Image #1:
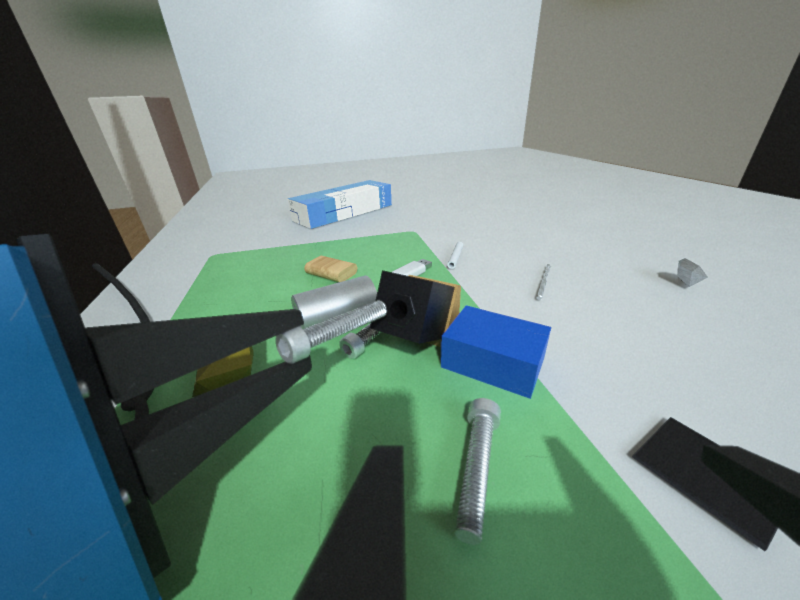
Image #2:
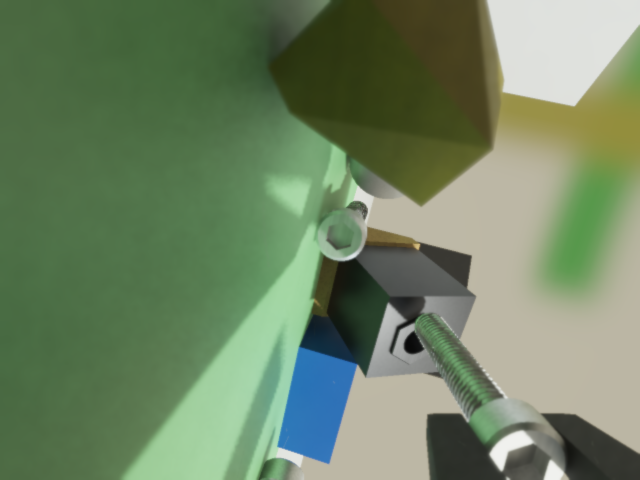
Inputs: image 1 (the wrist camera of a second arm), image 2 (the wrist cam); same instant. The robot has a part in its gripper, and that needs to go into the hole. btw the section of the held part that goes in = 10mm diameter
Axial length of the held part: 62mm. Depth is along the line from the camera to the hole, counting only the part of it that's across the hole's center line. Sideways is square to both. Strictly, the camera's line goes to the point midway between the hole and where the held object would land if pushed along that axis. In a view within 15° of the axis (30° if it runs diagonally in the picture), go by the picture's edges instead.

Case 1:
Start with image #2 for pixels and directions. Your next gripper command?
Tilt the part's rear end 5° right and 23° away from the camera, pivoting on its tip. Shift the part 6 mm left and 7 mm away from the camera. Then push it straight in.
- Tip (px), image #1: (380, 308)
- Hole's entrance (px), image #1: (398, 309)
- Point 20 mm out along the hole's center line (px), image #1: (381, 309)
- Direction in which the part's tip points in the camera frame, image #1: [0.64, -0.26, 0.72]
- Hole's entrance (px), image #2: (417, 341)
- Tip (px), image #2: (429, 325)
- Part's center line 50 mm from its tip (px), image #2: (496, 422)
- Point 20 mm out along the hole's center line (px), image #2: (453, 382)
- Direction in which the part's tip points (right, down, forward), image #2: [0.00, -0.19, 0.98]
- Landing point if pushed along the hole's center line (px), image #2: (421, 318)
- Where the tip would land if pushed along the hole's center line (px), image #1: (383, 308)
